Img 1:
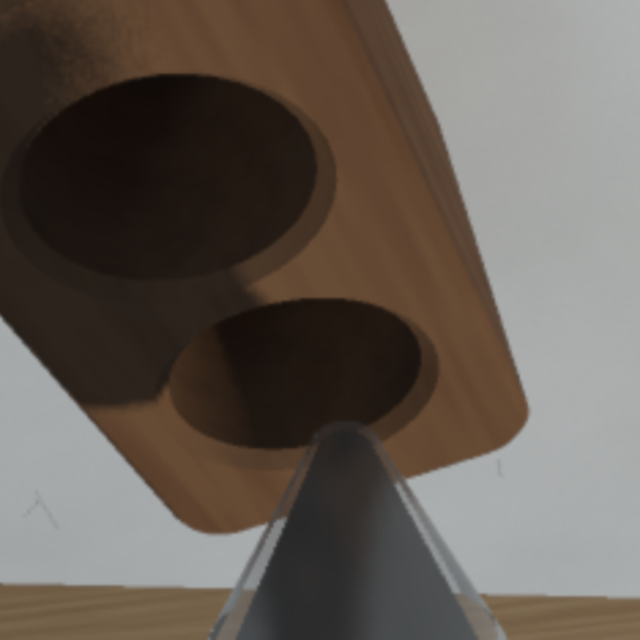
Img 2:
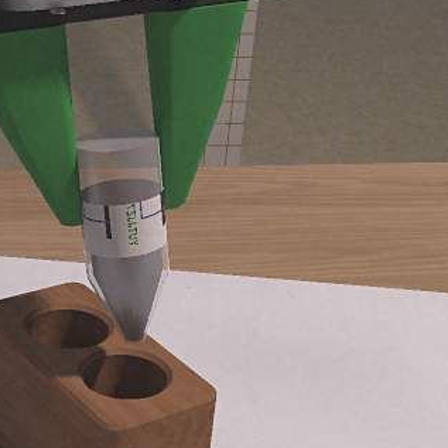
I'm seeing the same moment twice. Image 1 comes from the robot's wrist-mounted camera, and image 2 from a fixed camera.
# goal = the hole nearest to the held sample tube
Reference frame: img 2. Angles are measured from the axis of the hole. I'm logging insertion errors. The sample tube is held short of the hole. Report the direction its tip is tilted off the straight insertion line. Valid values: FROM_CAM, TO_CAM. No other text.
TO_CAM
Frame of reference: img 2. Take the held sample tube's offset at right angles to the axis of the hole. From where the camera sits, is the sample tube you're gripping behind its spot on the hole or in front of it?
Behind
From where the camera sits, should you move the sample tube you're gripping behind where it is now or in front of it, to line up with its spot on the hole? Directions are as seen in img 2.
In front
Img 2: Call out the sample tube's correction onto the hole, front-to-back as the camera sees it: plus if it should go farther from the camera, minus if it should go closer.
-4.8 mm
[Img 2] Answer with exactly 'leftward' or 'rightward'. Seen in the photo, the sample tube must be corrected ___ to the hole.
leftward
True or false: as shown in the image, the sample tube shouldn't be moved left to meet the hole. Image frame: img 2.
False
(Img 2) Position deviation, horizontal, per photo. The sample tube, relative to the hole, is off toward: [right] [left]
Right
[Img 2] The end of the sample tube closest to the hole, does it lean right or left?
It leans right.
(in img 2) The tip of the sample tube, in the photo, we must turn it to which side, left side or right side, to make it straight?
left
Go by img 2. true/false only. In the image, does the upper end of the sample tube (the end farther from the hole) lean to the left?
true
